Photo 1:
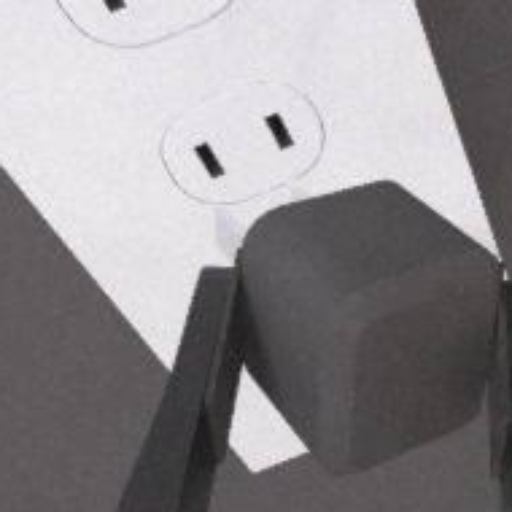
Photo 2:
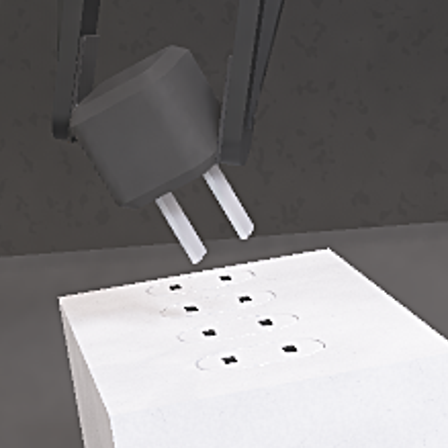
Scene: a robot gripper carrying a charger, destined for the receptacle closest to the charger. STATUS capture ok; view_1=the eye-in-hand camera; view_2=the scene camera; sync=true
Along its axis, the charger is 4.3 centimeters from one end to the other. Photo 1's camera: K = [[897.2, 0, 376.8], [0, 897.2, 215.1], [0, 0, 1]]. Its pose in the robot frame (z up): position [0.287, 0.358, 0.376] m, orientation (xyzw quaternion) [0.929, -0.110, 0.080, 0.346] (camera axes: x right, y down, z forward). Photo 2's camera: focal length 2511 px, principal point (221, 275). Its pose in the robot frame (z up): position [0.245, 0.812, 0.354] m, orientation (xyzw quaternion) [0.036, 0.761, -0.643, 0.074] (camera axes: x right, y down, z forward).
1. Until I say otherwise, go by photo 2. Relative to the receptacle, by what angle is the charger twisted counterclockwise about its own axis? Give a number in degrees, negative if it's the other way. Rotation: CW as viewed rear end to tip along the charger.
-25
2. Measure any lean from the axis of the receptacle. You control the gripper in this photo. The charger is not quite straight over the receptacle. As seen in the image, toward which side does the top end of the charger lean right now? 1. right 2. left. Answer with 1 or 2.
2
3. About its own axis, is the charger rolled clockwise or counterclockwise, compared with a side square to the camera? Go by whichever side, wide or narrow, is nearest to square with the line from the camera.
clockwise
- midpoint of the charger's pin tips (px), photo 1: (257, 214)
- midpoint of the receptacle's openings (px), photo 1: (244, 146)
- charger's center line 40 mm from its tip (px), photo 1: (408, 361)
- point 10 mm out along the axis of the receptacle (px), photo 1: (251, 182)
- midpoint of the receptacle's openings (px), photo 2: (237, 327)
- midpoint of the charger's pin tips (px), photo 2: (224, 246)
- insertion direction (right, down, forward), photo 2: [0.16, 0.97, 0.16]
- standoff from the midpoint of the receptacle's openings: 18.3 mm
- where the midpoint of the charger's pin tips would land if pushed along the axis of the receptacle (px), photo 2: (237, 327)
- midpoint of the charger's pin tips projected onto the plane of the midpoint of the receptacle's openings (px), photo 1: (244, 146)
